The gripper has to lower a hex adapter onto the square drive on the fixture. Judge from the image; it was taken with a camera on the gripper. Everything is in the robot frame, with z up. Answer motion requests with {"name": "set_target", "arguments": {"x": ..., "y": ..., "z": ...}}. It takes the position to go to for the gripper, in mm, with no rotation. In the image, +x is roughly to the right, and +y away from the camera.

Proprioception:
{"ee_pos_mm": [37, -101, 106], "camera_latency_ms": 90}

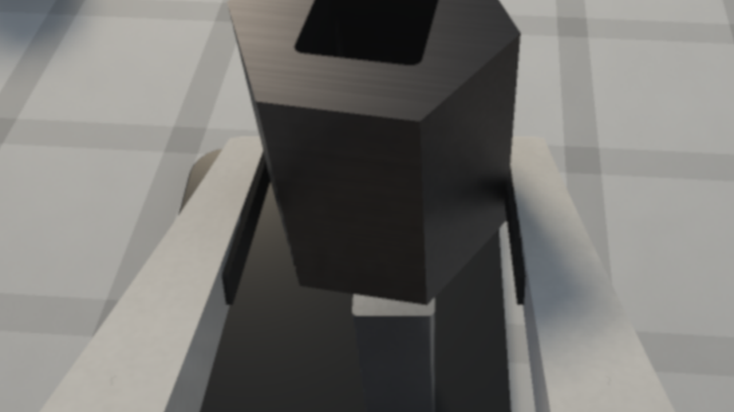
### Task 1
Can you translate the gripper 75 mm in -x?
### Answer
{"name": "set_target", "arguments": {"x": -38, "y": -101, "z": 106}}
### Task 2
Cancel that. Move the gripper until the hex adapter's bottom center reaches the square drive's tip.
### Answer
{"name": "set_target", "arguments": {"x": 37, "y": -95, "z": 79}}
